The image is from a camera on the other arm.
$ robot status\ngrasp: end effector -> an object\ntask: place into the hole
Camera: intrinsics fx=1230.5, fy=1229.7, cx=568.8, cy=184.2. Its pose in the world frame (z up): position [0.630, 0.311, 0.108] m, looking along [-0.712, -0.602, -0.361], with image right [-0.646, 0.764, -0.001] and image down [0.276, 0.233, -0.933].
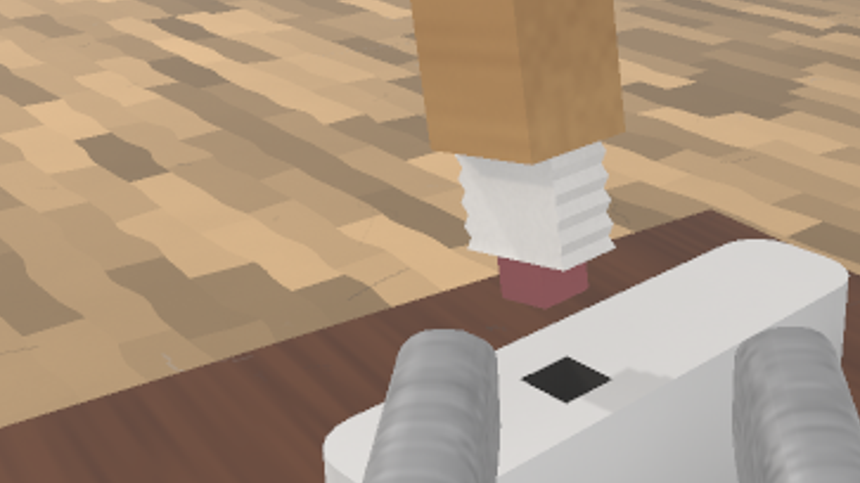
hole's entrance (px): (566,379)
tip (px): (545,294)
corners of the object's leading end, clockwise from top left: (502,298), (545,279), (588,289), (545,309)
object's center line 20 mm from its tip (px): (526,127)
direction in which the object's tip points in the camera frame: [0.10, 0.96, 0.27]
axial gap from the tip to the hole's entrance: 11.0 mm
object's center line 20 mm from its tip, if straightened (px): (544,130)
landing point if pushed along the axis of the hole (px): (546,377)
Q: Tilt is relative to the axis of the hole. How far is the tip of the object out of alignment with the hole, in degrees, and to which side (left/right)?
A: 6 degrees, right
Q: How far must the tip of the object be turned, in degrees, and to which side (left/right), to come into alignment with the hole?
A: 6 degrees, left
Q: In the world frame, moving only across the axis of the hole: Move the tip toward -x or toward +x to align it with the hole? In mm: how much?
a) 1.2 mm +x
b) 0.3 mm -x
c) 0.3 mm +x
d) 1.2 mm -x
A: d
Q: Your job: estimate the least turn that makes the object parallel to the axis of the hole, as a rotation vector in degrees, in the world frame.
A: [-8, 0, 0]
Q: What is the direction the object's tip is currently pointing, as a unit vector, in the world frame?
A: [0.01, 0.14, -0.99]
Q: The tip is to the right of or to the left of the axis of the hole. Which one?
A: left
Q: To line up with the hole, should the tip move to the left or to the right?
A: right
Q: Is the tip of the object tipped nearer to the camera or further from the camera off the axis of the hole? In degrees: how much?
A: 6° nearer
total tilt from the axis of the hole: 8°
